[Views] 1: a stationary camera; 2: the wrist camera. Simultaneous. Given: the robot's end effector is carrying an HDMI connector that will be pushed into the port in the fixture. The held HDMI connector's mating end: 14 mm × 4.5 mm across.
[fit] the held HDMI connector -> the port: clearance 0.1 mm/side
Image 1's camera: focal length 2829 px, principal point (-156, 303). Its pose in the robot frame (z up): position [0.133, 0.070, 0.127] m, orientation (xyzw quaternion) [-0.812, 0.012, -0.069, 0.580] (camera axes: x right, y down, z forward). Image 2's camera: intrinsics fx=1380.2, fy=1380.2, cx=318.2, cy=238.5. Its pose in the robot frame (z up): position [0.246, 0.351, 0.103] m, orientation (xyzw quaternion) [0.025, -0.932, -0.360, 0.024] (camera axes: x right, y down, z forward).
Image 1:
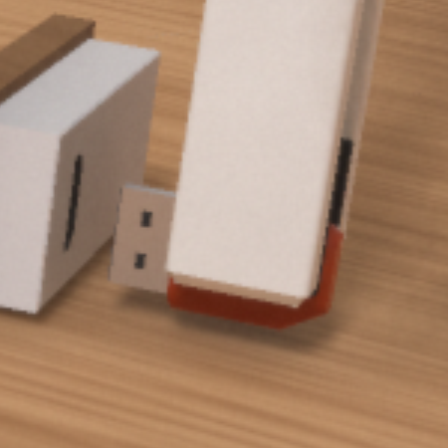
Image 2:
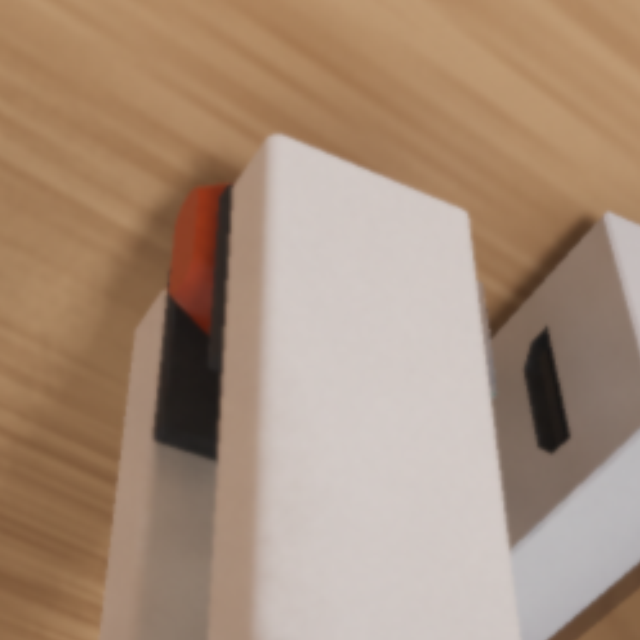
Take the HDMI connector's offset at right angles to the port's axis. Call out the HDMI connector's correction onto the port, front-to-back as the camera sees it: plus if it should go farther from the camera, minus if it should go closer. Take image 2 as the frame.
-3 mm
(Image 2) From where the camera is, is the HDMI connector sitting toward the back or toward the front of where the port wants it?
back
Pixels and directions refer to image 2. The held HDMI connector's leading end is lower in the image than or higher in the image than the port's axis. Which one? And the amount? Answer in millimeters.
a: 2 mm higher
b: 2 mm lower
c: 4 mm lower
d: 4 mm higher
a
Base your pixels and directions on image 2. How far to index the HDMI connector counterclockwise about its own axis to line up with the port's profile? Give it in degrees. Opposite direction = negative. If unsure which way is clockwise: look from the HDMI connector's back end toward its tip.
2
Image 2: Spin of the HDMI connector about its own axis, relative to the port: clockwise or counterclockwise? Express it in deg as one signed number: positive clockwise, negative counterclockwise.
2
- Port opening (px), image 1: (74, 201)
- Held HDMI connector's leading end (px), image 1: (117, 231)
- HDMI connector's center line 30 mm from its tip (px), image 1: (326, 271)
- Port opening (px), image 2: (544, 393)
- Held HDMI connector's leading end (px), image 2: (478, 350)
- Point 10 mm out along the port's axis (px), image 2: (456, 360)
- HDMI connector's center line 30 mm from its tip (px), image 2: (196, 244)
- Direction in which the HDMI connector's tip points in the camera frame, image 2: [0.88, 0.34, 0.34]
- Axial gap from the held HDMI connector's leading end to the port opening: 7 mm
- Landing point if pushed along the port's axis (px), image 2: (536, 372)
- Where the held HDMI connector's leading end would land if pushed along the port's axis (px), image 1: (72, 222)
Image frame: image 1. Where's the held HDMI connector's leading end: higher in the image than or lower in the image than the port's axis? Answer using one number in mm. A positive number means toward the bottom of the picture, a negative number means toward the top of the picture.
3
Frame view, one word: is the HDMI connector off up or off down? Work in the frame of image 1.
down
